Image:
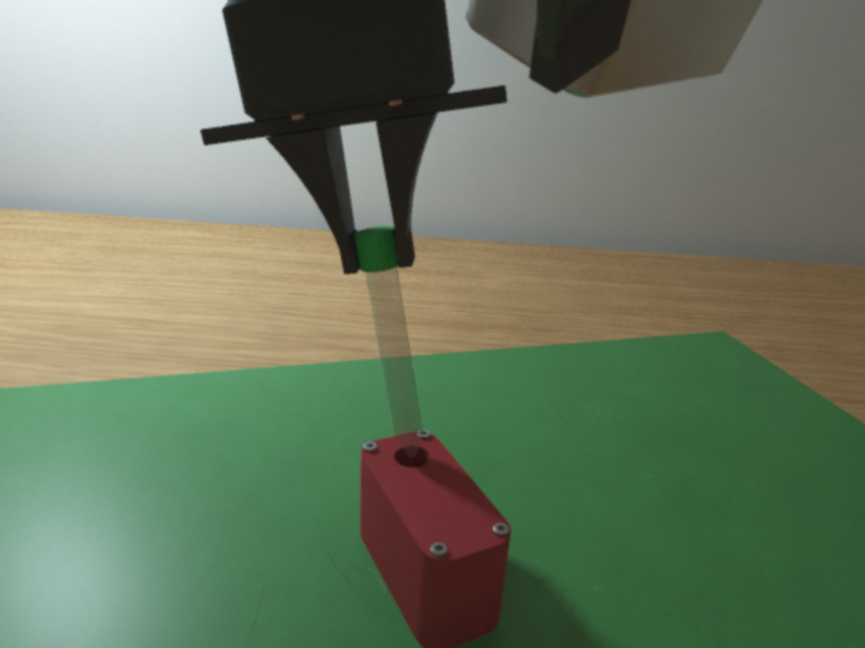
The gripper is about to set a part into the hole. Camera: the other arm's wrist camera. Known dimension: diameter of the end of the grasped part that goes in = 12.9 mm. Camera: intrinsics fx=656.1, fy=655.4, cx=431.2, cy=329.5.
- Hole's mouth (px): [412, 456]
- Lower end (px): [412, 455]
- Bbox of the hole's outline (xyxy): [393, 445, 430, 467]
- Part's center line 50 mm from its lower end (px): [394, 351]
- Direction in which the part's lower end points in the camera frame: [0.14, 0.93, 0.34]
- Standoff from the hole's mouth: 0.5 mm
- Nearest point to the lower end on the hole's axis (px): [412, 455]
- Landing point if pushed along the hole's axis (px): [412, 456]
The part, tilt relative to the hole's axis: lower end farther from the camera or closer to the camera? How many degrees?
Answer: Closer, 5°
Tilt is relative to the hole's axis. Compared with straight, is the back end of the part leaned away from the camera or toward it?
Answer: Away from the camera
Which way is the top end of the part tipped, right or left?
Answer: It's tipped left.
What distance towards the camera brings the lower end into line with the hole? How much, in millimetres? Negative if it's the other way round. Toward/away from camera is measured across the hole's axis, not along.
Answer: -0.1
